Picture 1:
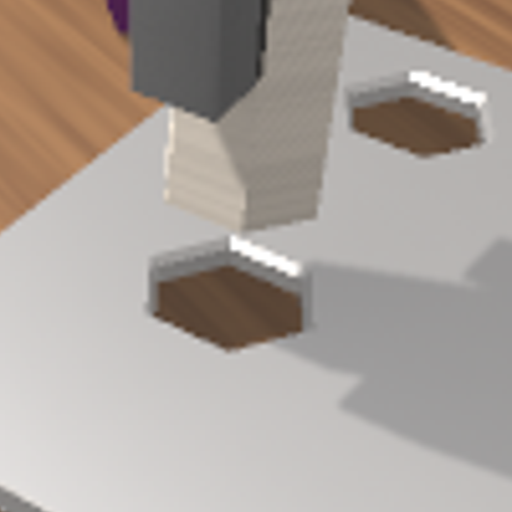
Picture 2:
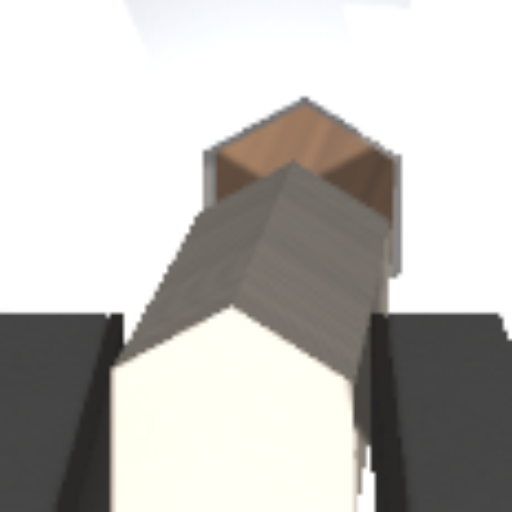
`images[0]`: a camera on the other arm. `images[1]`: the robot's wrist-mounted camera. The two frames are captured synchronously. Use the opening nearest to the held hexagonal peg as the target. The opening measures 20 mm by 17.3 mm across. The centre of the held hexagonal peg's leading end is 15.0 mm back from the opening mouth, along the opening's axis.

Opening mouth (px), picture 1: [230, 291]
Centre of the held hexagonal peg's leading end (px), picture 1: [239, 188]
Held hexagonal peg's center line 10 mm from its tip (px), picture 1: [249, 112]
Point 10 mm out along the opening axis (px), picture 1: [236, 223]
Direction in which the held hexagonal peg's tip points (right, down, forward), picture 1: [-0.05, 0.90, 0.44]
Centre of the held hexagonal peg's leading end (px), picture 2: [293, 273]
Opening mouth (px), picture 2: [302, 212]
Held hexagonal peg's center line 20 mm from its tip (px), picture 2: [257, 374]
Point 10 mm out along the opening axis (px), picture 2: [295, 251]
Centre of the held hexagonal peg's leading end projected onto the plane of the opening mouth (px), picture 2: [304, 213]
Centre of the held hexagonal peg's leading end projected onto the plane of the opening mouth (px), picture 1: [229, 292]
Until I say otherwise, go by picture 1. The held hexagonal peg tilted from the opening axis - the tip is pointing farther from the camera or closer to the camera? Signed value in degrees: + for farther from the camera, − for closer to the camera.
-3.7
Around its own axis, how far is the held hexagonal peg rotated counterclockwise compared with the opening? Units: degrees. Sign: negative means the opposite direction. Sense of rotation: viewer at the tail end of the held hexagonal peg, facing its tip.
1.0
